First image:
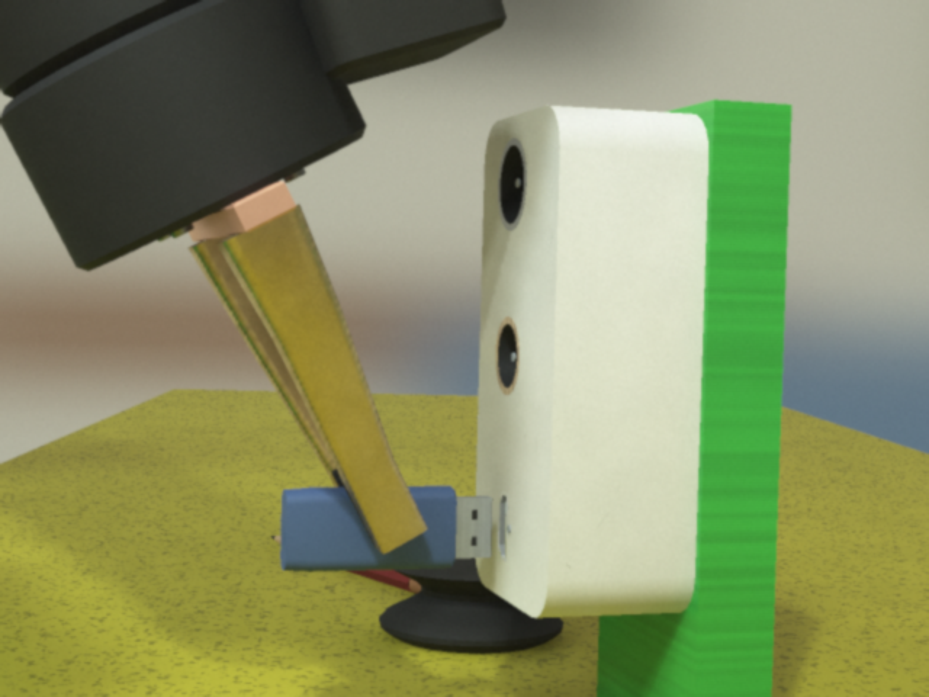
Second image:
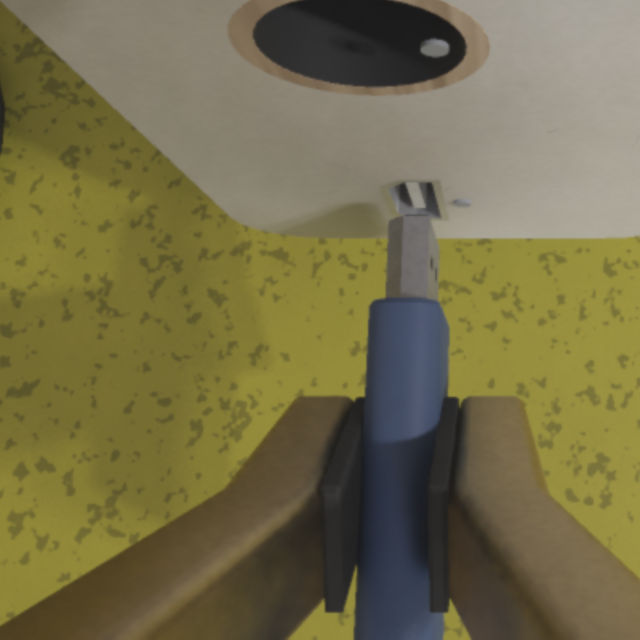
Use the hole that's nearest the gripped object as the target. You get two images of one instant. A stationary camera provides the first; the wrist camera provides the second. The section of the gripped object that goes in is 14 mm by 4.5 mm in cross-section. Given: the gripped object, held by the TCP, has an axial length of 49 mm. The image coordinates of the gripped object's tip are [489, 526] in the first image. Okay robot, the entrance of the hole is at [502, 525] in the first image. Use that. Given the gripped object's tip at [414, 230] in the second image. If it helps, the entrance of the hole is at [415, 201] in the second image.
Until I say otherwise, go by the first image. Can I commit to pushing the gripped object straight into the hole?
Yes. It's lined up and straight, so guide it straight in.
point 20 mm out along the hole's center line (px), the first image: [420, 527]
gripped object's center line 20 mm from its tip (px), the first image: [406, 527]
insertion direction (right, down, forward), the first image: [0.96, 0.01, 0.28]
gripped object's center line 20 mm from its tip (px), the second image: [408, 418]
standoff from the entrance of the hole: 3 mm
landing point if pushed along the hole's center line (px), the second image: [415, 201]
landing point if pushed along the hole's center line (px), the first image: [502, 525]
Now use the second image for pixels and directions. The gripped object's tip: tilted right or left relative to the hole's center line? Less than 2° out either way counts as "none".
none
